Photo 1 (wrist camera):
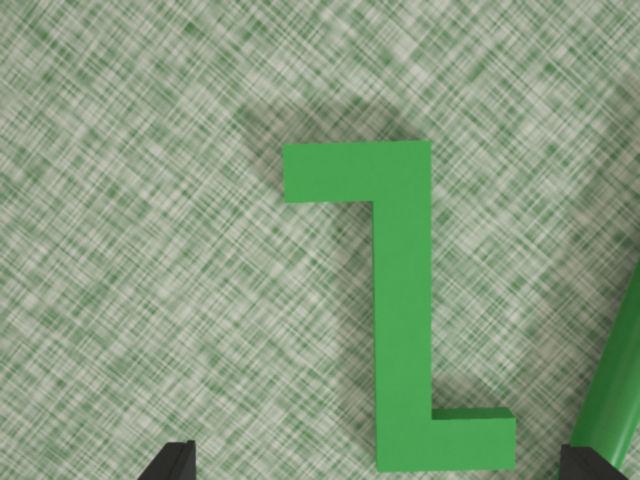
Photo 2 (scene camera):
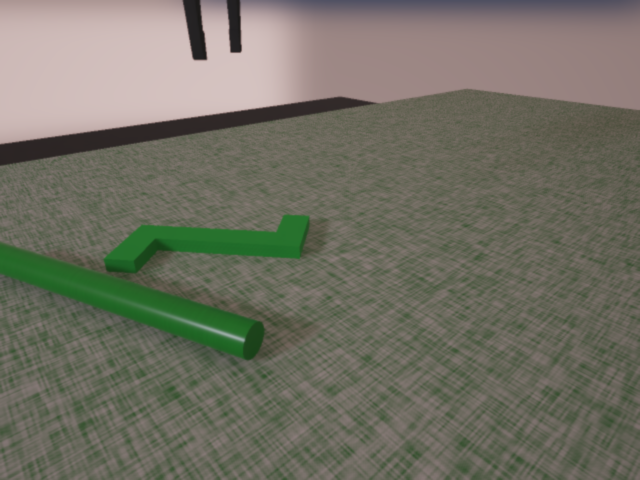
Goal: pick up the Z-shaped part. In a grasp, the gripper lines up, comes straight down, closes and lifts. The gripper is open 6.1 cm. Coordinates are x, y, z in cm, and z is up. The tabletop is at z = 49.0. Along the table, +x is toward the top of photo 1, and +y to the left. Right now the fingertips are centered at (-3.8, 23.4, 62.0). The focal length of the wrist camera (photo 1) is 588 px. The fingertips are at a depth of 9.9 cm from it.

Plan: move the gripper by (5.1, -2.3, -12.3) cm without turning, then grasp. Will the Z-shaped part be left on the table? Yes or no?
Yes

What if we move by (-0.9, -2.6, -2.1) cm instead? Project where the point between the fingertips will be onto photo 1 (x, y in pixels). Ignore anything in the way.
(492, 448)

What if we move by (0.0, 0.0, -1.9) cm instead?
(368, 411)

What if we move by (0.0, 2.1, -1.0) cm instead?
(259, 434)
